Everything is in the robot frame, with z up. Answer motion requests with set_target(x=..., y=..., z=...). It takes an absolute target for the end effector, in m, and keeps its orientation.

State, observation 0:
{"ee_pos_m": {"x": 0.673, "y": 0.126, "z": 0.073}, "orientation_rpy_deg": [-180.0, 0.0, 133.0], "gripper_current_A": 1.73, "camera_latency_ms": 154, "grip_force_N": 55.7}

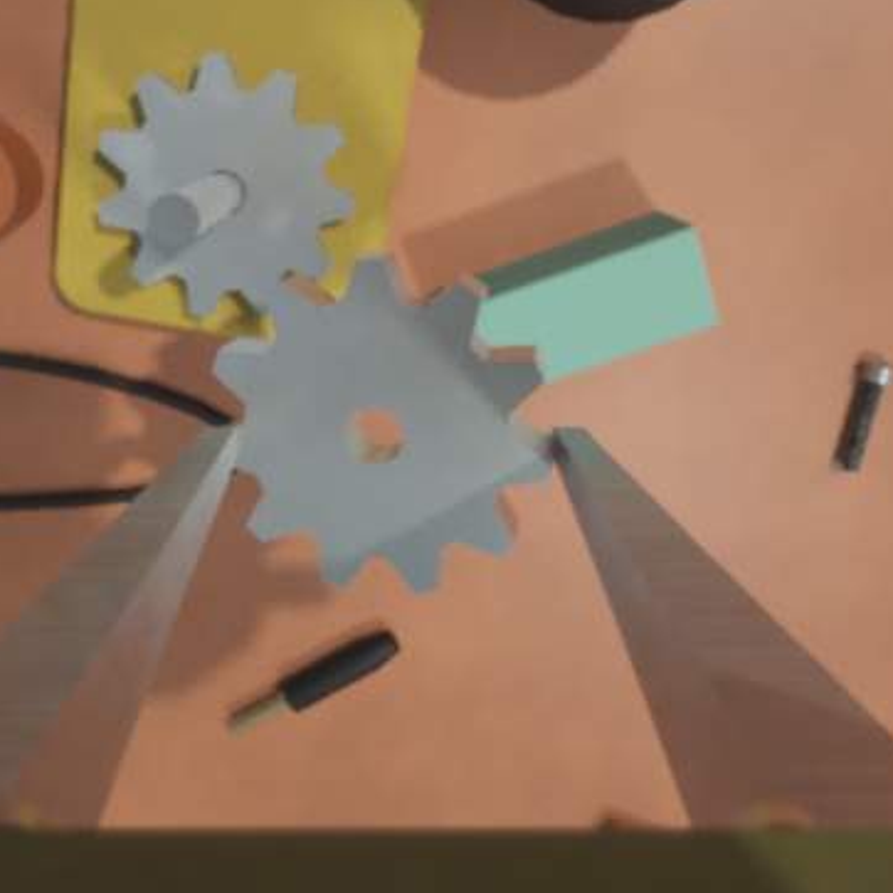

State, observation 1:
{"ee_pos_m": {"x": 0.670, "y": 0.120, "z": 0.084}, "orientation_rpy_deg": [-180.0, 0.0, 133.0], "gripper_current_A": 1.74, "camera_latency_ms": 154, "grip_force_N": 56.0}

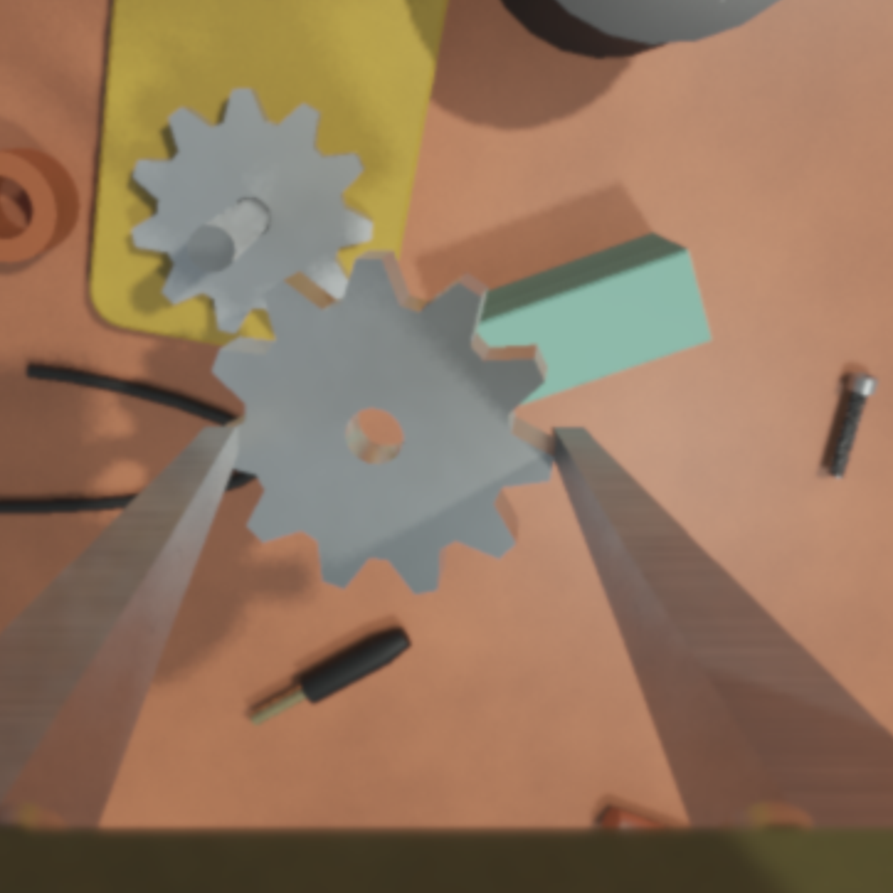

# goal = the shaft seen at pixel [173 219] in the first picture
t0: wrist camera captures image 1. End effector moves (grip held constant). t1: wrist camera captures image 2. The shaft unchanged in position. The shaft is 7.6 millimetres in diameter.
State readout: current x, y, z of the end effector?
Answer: {"x": 0.670, "y": 0.120, "z": 0.084}

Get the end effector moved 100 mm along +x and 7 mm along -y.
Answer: set_target(x=0.770, y=0.113, z=0.084)
